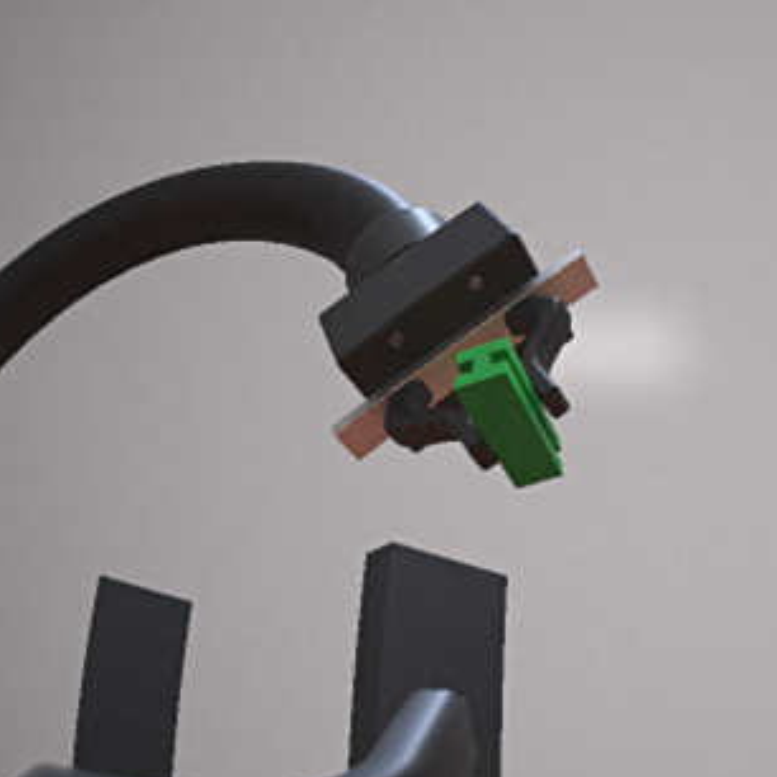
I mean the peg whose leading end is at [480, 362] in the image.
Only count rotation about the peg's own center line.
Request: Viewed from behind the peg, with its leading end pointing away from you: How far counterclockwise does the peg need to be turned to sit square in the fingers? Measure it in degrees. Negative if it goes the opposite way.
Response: -24
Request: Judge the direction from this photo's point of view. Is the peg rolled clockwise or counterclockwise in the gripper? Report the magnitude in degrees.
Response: 24 degrees clockwise
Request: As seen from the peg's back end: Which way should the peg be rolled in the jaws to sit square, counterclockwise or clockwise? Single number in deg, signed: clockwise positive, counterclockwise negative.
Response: 24
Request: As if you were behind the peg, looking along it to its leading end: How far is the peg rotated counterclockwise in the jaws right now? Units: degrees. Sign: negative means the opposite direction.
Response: 24
